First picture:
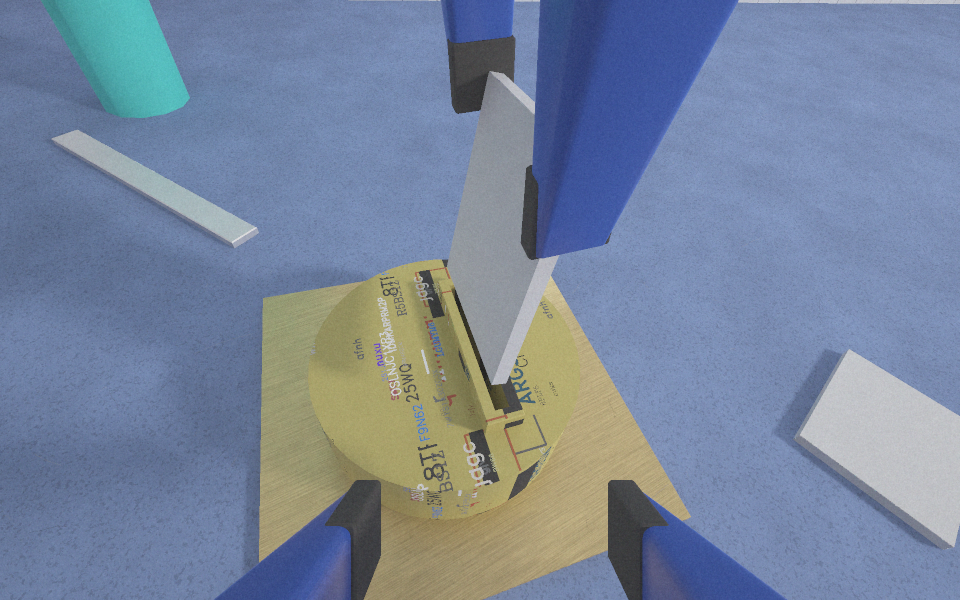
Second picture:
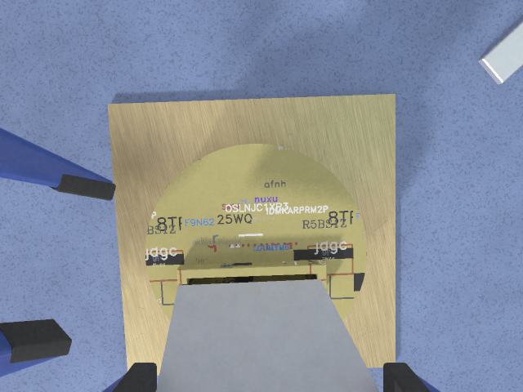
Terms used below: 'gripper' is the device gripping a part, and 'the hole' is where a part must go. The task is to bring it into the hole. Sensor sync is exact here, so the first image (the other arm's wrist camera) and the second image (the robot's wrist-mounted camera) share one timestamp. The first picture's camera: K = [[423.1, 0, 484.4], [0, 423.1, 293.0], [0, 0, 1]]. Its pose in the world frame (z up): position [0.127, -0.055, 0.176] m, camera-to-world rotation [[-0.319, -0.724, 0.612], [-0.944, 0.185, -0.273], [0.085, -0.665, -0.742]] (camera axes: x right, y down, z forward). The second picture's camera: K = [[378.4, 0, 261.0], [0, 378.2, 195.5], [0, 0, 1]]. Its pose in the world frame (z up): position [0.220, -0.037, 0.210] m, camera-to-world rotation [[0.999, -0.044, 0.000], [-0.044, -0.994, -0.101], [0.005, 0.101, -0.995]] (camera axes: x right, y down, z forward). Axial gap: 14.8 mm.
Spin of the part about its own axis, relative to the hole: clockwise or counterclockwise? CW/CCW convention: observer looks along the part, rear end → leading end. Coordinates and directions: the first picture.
clockwise
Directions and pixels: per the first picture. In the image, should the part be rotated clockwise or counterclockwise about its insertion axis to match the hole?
counterclockwise
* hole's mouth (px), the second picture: (252, 281)
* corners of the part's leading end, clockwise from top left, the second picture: (178, 285), (320, 278), (319, 289), (178, 295)
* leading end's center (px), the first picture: (472, 317)
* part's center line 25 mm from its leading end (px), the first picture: (488, 261)
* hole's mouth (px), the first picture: (476, 339)
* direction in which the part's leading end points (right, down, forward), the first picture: [-0.23, 0.75, 0.62]
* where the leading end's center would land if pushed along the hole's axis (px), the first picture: (470, 341)
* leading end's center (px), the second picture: (250, 287)
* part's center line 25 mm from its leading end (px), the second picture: (256, 323)
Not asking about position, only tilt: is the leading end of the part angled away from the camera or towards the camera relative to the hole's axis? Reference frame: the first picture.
towards
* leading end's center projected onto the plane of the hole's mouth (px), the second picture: (251, 276)
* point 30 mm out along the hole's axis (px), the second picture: (250, 307)
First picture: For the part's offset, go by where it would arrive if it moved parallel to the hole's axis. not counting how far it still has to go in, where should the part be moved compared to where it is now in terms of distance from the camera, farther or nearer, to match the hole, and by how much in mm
farther, 1 mm
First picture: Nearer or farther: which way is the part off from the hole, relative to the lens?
Nearer
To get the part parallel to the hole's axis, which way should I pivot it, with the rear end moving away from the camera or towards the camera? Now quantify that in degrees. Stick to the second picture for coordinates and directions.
10 degrees towards
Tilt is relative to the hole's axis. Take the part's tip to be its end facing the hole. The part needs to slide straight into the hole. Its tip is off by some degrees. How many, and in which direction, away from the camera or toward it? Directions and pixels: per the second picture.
10 degrees, toward the camera.
